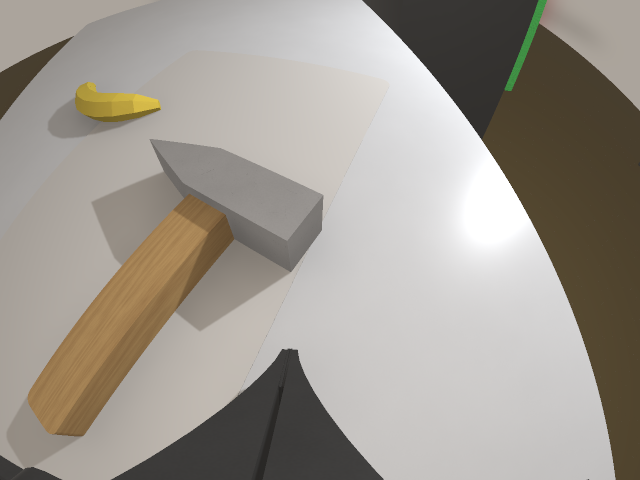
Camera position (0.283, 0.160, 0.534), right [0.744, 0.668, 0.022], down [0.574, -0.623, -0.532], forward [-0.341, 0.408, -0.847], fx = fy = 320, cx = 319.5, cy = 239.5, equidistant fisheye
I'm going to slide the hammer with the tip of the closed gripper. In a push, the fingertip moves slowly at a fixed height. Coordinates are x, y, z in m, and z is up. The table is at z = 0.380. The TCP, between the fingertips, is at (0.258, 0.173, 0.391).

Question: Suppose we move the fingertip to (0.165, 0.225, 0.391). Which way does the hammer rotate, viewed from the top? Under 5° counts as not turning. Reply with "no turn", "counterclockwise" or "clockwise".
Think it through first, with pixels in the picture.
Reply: The push goes from (290, 361) to (242, 187).
In the picture, it goes mostly up.
The center of mass is at (225, 204). Projected to the push's height, it's at (227, 209).
The push's line passes right of the center of mass.
Pushing up, right of the center of mass, turns it counterclockwise.
Answer: counterclockwise
